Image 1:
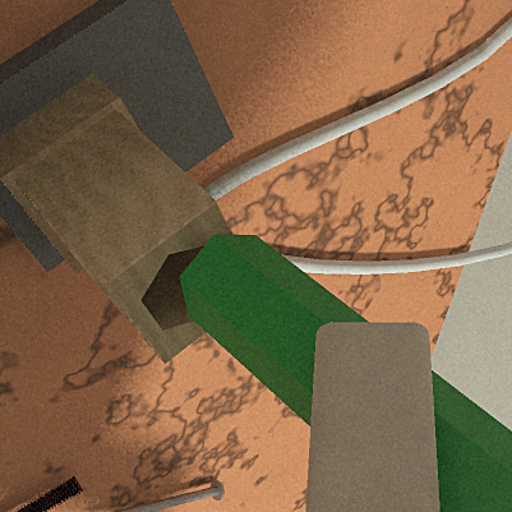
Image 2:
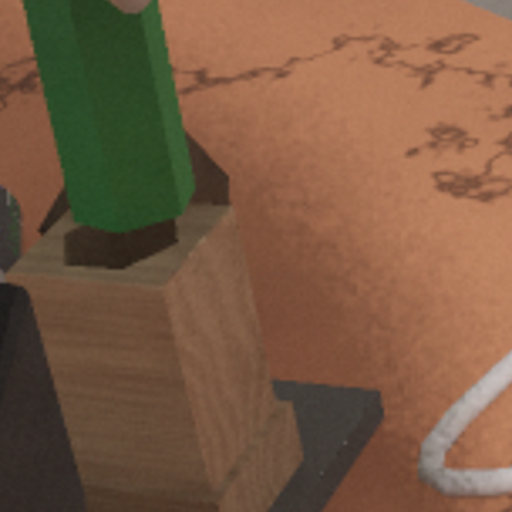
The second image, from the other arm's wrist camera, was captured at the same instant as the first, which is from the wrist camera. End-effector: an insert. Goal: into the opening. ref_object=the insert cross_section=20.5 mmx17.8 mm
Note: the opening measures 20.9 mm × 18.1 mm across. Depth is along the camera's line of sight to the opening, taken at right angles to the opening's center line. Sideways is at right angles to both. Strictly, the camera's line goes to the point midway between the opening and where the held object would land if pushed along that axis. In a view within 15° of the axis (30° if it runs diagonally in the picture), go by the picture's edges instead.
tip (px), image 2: (135, 205)
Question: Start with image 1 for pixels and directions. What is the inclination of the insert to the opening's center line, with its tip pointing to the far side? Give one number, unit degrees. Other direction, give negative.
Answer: 0.3
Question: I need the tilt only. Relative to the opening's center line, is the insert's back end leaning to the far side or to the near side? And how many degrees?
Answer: 0.3° to the near side
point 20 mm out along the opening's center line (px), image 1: (245, 346)
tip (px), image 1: (222, 275)
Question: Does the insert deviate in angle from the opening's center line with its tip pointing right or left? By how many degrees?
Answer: 3.8° left
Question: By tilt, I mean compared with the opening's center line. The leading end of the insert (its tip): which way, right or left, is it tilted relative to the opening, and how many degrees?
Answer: Left, 3.8°
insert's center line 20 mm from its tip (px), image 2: (110, 88)
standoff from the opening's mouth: 2.6 mm
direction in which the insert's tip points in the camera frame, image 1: [-0.67, -0.51, 0.54]
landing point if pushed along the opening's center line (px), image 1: (215, 268)
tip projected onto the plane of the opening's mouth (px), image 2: (138, 219)
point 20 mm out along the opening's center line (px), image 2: (91, 124)
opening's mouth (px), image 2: (120, 238)
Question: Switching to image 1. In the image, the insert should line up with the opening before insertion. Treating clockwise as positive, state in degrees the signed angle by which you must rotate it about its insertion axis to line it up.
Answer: -14.8°
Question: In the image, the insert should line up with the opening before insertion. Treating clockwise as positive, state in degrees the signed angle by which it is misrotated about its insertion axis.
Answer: +14.8°
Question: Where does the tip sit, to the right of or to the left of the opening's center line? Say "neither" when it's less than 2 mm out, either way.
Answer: right
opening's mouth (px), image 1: (189, 287)
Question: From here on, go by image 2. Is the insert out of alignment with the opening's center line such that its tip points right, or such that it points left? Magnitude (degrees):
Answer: 1.4° left
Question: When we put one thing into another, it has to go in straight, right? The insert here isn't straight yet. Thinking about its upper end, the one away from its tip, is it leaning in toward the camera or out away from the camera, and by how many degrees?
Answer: Out away from the camera, 3.6 degrees.
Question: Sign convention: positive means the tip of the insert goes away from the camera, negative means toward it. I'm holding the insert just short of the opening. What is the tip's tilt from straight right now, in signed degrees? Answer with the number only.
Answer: -3.6
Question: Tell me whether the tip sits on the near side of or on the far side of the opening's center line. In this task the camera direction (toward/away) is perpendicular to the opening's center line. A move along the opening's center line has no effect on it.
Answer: far side
